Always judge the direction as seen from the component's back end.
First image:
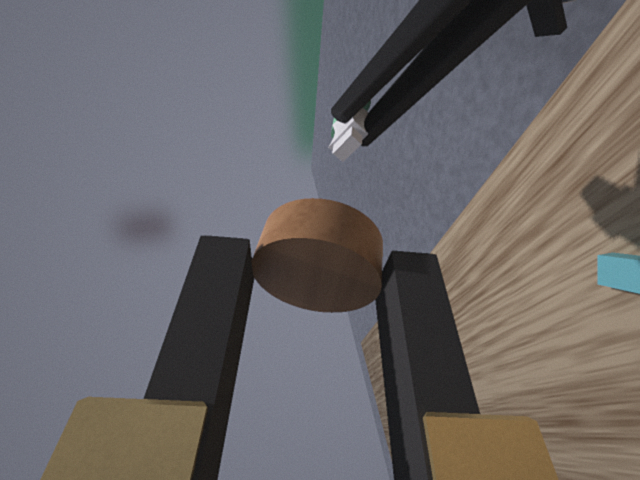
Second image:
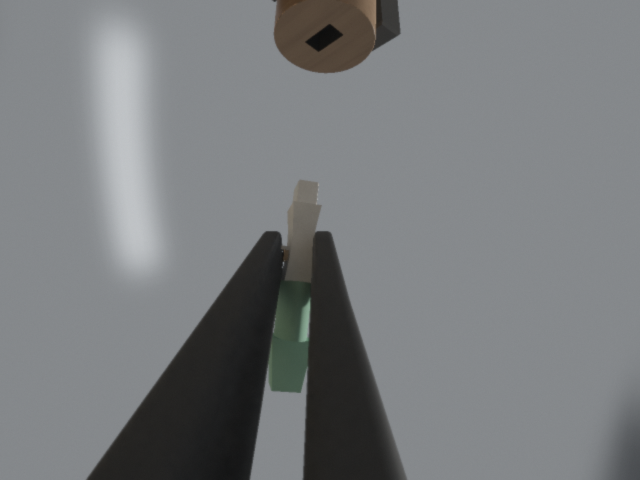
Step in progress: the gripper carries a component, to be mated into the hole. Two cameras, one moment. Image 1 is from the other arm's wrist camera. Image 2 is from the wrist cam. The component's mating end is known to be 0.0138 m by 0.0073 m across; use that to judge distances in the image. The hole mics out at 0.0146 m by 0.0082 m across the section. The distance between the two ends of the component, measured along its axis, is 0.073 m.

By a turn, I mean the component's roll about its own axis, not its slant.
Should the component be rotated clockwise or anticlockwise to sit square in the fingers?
anticlockwise
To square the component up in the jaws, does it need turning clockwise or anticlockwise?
anticlockwise
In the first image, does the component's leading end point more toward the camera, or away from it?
toward
